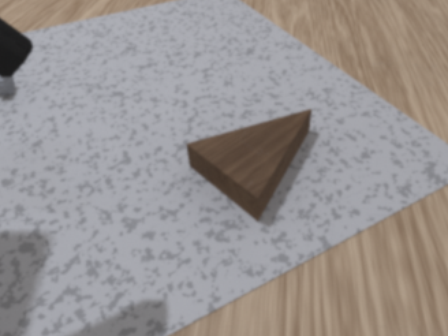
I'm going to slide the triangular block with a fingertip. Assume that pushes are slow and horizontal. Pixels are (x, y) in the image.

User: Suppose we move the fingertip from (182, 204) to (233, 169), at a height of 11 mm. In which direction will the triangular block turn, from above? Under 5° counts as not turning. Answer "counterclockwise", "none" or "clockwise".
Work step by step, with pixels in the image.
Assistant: In the image, it goes mostly right.
The center of mass is at (253, 158).
The push's line passes through the center of mass.
Pushing right, through the center of mass, slides it with almost no turn.
Answer: none
